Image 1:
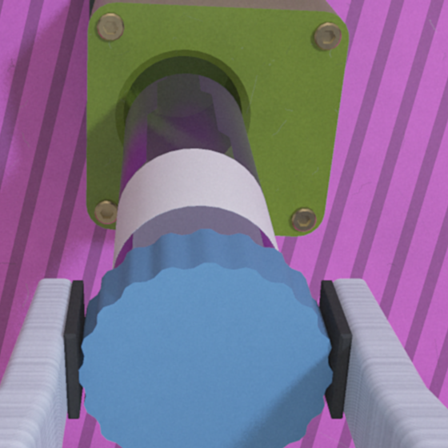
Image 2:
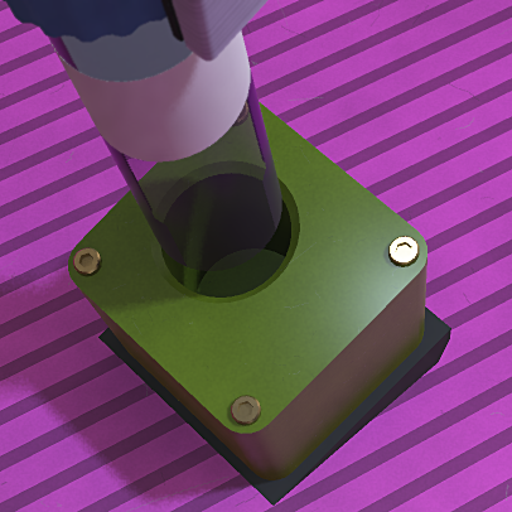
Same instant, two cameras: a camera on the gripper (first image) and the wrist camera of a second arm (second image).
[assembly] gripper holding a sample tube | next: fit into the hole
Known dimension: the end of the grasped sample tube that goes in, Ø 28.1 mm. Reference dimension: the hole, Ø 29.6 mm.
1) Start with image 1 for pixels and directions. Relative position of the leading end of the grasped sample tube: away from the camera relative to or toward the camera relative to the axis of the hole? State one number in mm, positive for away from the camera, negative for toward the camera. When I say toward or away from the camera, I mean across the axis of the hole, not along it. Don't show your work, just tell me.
-0.2

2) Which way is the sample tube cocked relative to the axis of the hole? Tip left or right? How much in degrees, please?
0°

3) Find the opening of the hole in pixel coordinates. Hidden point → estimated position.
(182,117)

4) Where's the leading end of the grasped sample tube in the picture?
(184,131)

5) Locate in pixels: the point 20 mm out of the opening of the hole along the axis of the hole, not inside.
(185,144)

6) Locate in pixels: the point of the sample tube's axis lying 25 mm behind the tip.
(187,168)

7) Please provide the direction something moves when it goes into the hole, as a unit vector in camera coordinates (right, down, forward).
[0.00, -0.47, 0.88]

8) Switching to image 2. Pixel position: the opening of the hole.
(223,231)

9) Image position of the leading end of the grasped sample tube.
(216,210)

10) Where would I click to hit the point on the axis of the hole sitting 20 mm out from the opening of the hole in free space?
(209,192)

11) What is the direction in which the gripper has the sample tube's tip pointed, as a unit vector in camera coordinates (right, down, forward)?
[0.25, 0.19, 0.95]

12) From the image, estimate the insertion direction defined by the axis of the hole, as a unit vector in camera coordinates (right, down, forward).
[0.25, 0.19, 0.95]

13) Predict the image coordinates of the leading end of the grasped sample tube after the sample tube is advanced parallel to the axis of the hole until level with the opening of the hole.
(224,230)

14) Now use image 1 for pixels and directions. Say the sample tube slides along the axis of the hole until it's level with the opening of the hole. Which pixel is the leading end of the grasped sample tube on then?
(182,116)

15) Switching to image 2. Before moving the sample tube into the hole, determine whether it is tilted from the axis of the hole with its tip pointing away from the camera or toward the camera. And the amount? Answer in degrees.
0°

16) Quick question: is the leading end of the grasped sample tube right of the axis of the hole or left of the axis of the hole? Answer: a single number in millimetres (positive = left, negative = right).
-0.1
